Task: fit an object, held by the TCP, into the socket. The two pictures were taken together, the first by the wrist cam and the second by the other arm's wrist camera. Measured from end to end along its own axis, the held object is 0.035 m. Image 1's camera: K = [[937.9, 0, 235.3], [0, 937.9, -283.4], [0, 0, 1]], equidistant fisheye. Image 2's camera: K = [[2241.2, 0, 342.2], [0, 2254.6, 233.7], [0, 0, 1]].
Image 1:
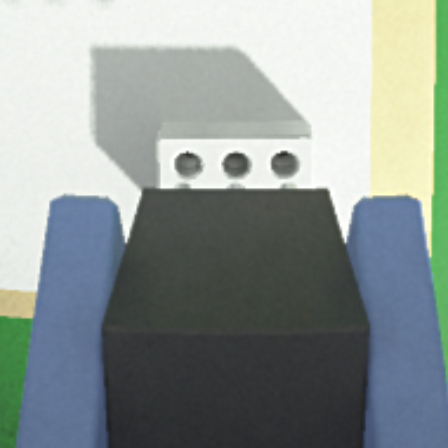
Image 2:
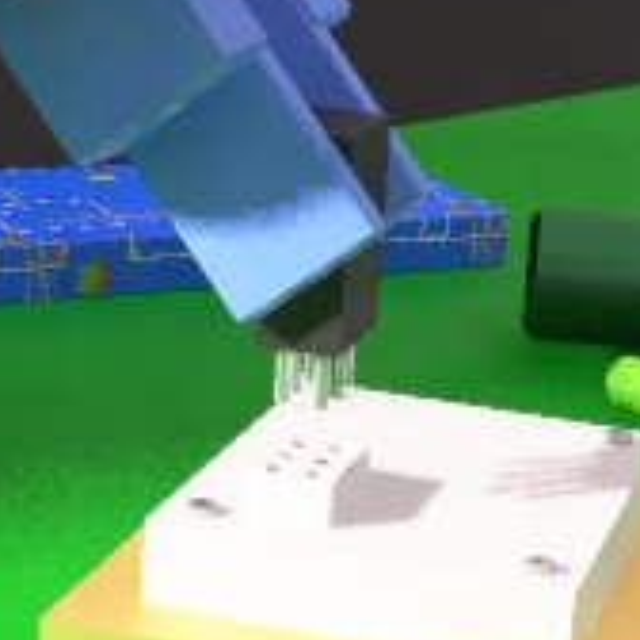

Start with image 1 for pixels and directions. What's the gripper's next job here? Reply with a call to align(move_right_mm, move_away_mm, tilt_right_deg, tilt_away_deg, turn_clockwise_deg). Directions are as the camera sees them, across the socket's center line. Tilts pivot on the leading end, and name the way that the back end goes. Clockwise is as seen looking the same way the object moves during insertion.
align(0.0, 0.0, 0, 0, 0)
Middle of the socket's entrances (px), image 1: (235, 187)
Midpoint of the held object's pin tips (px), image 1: (235, 215)
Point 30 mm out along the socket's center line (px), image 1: (235, 309)
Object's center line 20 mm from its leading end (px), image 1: (235, 303)
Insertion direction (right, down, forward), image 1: [0.00, 0.17, 0.99]
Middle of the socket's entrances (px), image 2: (310, 458)
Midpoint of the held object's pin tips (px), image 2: (313, 392)
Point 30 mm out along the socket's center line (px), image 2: (323, 231)
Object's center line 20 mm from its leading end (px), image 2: (322, 240)
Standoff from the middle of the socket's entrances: 9 mm
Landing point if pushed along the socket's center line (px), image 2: (310, 458)
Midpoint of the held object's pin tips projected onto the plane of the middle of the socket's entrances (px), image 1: (235, 187)

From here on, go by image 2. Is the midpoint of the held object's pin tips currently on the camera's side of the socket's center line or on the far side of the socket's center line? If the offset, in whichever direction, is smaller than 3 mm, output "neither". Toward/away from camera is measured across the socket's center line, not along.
neither

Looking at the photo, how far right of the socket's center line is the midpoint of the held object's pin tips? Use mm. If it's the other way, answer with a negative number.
0
